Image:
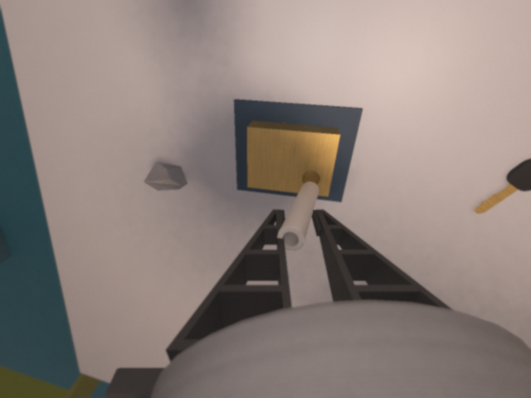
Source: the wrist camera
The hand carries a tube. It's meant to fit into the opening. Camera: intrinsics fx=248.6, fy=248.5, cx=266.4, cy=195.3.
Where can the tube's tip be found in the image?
[310, 190]
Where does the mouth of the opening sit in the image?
[310, 178]
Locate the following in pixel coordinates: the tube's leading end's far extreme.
[309, 198]
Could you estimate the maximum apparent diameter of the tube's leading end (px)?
18 px
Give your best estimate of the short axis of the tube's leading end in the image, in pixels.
16 px
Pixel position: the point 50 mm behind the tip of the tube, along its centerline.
[295, 226]
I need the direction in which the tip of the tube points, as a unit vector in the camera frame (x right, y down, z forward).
[0.28, -0.34, 0.90]
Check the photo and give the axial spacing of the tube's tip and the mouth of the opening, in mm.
9 mm
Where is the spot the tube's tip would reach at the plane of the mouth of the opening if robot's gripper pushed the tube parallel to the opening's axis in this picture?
[310, 182]
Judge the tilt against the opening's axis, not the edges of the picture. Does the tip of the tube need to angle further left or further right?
Further left
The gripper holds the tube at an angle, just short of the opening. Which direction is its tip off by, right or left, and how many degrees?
Right, 6 degrees
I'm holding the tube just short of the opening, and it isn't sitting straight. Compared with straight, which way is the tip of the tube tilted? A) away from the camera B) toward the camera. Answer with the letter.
A
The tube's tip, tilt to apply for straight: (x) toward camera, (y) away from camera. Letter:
x
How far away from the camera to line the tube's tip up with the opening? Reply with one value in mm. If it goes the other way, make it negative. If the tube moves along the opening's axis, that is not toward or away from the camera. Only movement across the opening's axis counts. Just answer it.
-3
